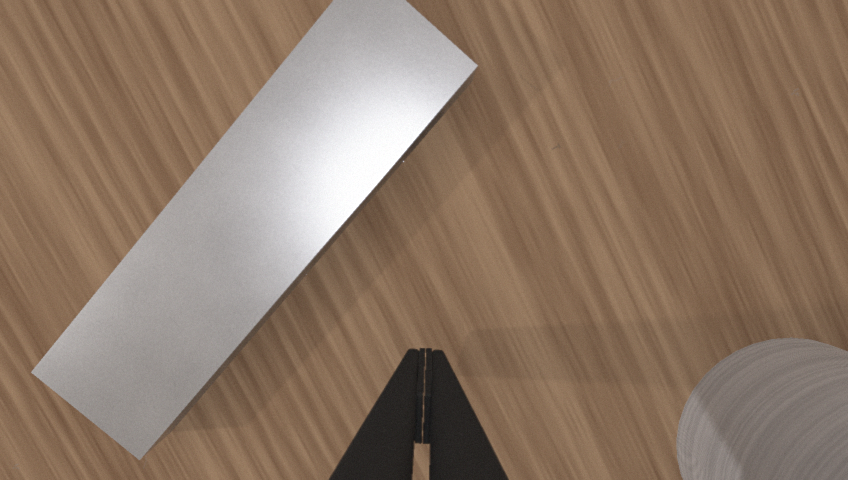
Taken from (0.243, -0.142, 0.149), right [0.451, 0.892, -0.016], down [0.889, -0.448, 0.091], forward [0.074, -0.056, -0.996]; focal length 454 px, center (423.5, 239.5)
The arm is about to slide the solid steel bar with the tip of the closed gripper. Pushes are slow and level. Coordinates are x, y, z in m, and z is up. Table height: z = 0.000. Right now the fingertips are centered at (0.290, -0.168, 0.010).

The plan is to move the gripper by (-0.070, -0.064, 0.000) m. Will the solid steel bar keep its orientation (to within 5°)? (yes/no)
no
